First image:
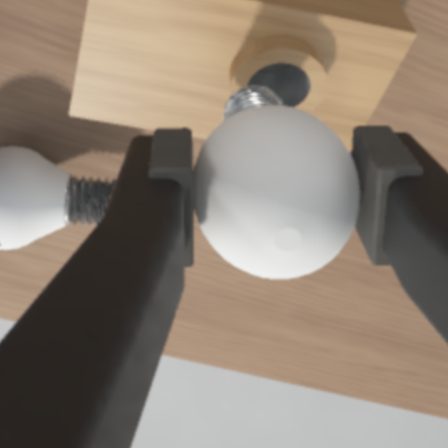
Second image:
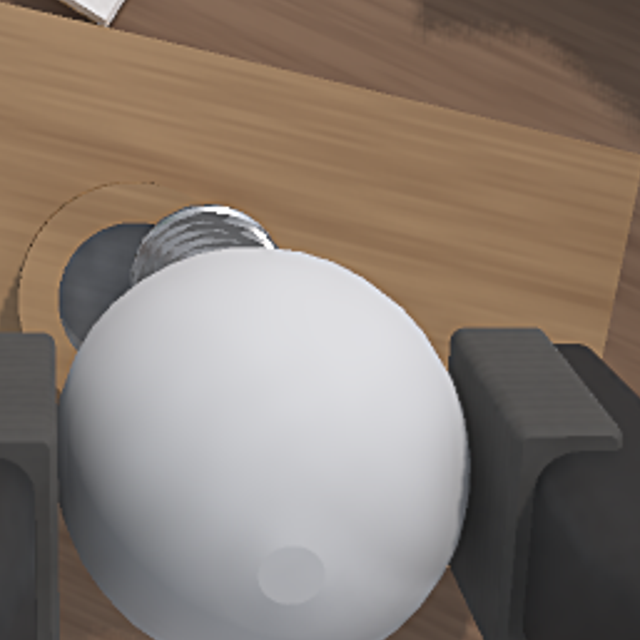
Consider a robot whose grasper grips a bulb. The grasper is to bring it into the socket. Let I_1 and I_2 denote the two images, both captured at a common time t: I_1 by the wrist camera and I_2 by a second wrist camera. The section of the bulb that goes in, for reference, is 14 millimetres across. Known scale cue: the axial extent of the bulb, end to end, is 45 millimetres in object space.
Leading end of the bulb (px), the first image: (253, 112)
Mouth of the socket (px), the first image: (278, 88)
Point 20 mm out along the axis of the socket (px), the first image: (292, 153)
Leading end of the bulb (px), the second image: (206, 273)
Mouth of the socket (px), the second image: (135, 300)
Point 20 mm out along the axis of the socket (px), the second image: (152, 325)
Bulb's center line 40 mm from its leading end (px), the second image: (278, 527)
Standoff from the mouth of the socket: 5.1 mm
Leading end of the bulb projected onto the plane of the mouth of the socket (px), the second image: (199, 268)
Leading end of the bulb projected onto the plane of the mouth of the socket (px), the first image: (251, 97)
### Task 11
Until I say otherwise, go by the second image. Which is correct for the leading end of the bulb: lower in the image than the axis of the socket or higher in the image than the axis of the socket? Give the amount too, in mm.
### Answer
Higher, 2.9 mm
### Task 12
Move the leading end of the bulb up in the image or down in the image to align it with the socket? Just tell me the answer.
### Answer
Down
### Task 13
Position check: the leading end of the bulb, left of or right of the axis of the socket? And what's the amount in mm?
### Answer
Right, 6.1 mm
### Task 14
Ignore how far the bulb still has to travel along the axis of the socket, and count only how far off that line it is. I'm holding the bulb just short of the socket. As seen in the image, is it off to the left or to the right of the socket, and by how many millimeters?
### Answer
To the right, 6.1 mm
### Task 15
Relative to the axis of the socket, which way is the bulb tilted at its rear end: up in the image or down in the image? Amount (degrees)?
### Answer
Down, 18.8°
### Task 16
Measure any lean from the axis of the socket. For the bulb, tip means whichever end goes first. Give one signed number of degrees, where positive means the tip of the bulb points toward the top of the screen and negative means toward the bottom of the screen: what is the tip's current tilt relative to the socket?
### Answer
18.8
